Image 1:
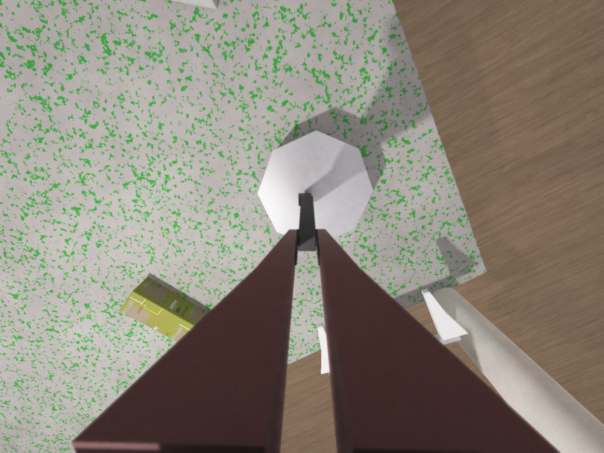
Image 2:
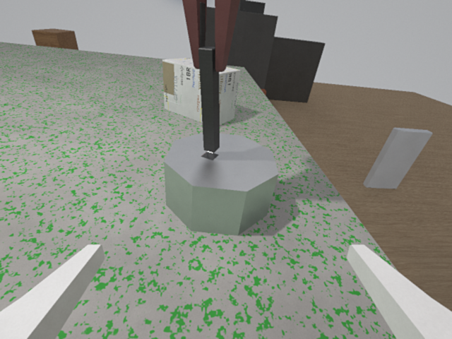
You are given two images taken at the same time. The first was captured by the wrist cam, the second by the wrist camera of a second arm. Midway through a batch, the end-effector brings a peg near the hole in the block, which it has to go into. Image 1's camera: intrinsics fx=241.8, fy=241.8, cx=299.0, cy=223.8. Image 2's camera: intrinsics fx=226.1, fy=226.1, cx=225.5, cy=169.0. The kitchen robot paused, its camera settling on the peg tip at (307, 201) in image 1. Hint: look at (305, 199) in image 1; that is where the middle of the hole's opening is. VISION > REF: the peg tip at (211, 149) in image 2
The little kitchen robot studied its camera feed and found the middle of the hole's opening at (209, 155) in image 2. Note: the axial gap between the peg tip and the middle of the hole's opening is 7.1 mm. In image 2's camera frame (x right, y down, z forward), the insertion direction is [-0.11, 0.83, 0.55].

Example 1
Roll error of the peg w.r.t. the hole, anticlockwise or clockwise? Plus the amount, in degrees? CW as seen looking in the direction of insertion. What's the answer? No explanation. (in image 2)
0.0°

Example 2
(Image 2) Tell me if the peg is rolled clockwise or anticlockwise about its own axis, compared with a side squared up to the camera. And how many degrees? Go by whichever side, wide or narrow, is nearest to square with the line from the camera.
Unclear from this view: somewhere between 48.0° clockwise and 8.0° clockwise. A closer look or another angle would help.
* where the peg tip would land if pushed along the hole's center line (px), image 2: (211, 156)

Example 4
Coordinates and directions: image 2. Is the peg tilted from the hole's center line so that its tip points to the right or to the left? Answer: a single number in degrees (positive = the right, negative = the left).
5.4

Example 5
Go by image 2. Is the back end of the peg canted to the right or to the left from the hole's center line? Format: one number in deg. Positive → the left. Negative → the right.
5.4

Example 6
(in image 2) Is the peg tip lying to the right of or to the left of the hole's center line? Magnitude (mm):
1.2 mm right
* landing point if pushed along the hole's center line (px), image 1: (306, 199)

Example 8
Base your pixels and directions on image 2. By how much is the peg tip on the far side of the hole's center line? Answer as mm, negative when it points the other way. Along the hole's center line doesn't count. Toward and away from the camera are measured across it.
-0.5
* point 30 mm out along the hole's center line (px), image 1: (307, 207)
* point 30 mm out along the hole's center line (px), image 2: (212, 124)
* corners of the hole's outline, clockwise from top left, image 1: (298, 193), (311, 192), (311, 205), (298, 205)
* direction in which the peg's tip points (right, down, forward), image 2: [-0.01, 0.81, 0.59]
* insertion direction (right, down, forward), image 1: [-0.04, -0.32, 0.95]

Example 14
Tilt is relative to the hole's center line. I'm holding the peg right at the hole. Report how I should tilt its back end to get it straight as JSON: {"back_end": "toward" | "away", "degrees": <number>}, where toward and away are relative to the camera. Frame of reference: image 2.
{"back_end": "away", "degrees": 2.9}

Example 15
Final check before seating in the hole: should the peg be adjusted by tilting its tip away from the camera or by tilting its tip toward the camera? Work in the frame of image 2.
It should be adjusted by tilting its tip 2.9° toward the camera.
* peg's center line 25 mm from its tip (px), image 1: (307, 210)

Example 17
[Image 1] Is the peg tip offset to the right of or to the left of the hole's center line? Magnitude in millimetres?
1.3 mm right
